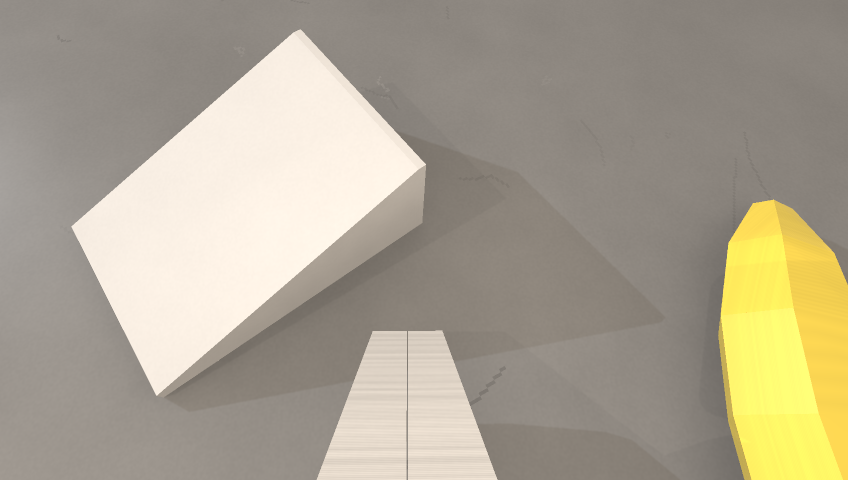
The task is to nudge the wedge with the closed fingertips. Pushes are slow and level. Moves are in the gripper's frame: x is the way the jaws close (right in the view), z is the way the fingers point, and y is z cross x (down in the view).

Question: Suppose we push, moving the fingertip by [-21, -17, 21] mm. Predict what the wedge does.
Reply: It slides along with almost no turn.
